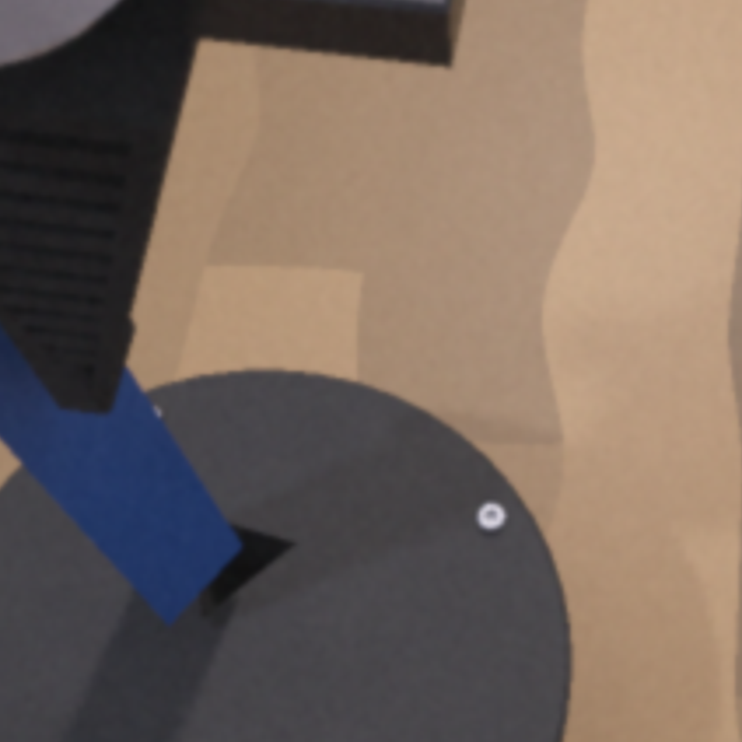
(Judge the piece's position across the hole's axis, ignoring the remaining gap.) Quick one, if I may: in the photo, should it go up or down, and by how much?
Up, 5.6 mm

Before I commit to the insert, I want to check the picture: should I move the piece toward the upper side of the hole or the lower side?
Move it toward the upper side in the picture.

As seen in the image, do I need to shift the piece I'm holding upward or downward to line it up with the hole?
upward

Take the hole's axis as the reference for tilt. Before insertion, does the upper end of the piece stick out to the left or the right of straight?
left

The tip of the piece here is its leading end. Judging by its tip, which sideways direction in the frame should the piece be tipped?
Left

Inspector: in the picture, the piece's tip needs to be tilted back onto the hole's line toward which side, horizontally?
Left

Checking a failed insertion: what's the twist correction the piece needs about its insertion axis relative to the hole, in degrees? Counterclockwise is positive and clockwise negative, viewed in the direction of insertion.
-9°

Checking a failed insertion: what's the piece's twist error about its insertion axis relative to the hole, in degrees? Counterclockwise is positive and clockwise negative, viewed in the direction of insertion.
9°

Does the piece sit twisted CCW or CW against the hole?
It sits twisted 9° CCW.

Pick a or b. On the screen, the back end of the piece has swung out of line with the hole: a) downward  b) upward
b

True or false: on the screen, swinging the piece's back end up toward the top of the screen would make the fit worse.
True

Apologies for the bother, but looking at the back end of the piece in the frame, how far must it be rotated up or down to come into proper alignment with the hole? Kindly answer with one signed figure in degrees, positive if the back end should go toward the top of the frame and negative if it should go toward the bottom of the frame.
-2°

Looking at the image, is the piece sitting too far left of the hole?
Yes

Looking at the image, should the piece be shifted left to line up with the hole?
No

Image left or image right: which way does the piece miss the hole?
Image left
